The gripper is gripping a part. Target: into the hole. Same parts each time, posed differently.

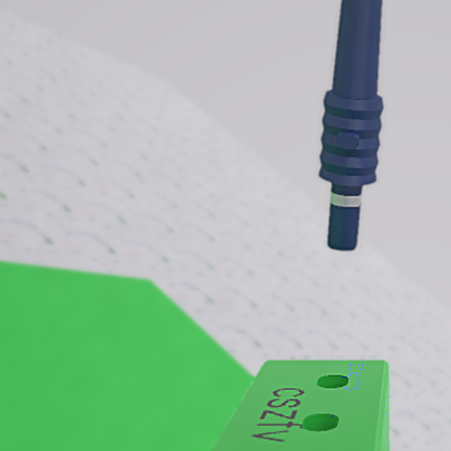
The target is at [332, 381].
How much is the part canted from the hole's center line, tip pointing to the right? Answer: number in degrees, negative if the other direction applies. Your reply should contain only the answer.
-6
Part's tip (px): [342, 245]

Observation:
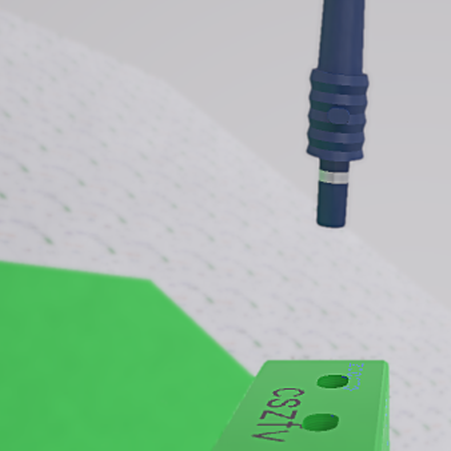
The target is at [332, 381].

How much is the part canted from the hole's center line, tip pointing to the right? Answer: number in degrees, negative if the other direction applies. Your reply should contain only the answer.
-5
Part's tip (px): [330, 223]

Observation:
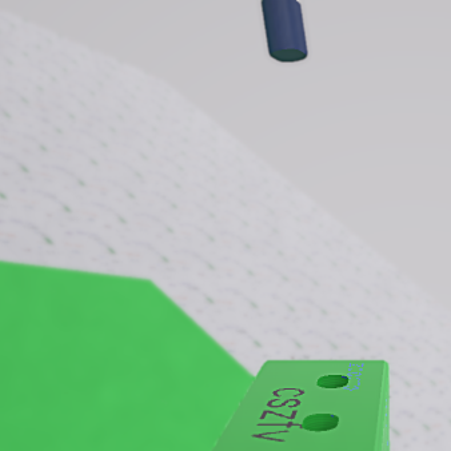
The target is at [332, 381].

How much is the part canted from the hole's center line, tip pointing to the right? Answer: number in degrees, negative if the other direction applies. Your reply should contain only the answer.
6
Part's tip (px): [288, 56]

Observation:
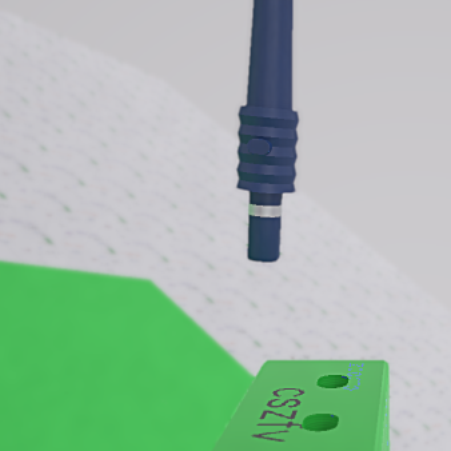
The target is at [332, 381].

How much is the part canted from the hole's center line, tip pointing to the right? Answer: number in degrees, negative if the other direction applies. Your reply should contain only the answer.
-5
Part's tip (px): [263, 259]

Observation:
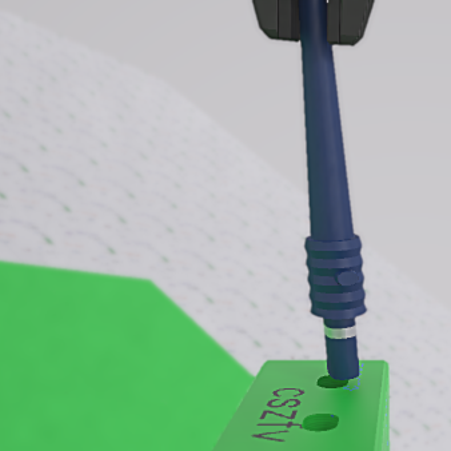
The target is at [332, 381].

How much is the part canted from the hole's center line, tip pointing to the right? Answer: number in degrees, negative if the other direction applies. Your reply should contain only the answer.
3
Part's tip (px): [343, 374]

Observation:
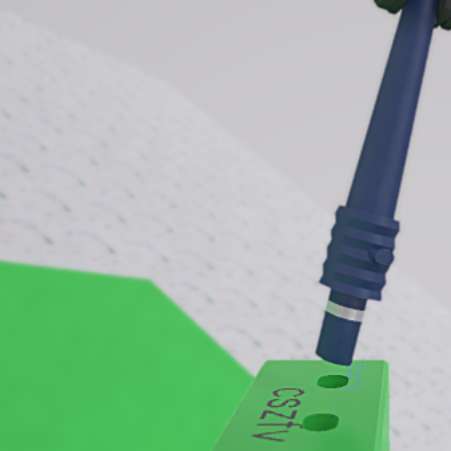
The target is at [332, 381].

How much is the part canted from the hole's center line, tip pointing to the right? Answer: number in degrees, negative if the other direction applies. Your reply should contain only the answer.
-15
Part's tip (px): [332, 359]

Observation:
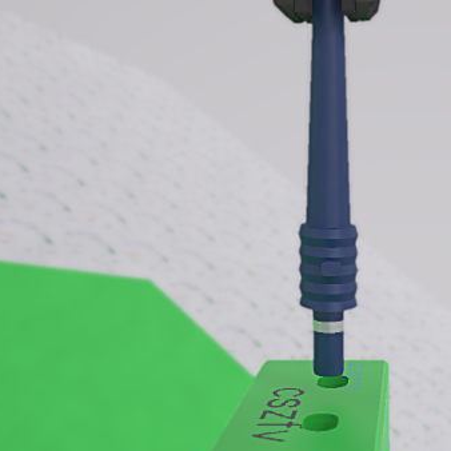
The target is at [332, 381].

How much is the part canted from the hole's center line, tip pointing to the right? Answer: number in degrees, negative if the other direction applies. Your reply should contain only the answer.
-2
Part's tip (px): [328, 371]

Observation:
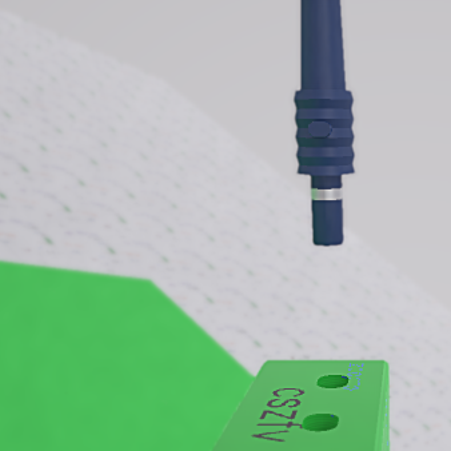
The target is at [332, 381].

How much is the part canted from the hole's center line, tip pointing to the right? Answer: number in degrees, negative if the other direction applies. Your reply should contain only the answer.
0
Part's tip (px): [328, 243]
